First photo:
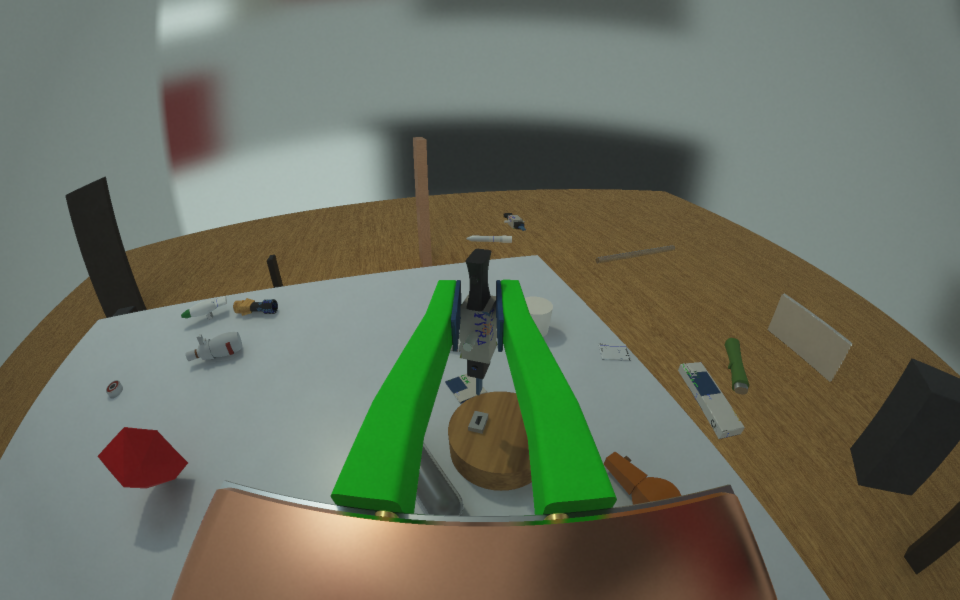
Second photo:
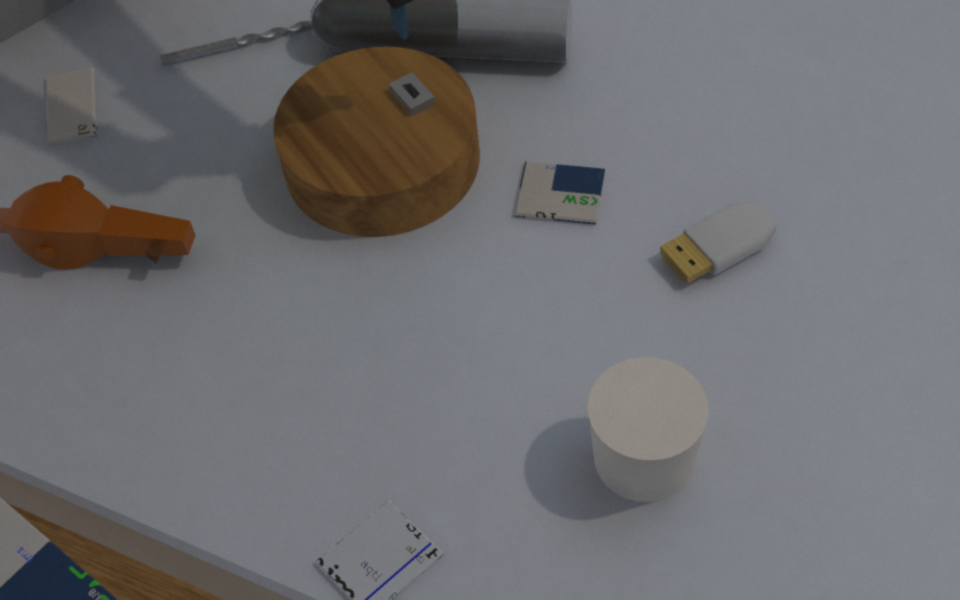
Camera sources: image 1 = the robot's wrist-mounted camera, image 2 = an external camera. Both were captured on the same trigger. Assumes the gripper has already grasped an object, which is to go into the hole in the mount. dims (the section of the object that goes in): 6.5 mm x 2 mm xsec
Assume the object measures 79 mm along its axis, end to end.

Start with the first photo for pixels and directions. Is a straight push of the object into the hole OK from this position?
Yes. It's lined up and straight, so push it straight in.

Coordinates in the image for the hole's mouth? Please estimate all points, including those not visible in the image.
[478, 420]

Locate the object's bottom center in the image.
[479, 391]

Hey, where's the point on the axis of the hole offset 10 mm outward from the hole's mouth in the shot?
[478, 408]

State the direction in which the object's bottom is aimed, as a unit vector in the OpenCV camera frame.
[-0.01, 0.86, 0.51]

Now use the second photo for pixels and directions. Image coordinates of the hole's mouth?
[411, 90]

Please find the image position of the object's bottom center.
[401, 32]

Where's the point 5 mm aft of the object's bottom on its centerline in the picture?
[399, 20]

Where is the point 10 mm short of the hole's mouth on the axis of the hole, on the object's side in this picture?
[408, 66]

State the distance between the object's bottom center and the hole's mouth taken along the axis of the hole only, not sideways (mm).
24.2 mm

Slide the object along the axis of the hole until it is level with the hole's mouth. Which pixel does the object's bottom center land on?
[410, 90]

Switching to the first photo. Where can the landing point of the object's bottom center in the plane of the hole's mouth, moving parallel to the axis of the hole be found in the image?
[479, 420]
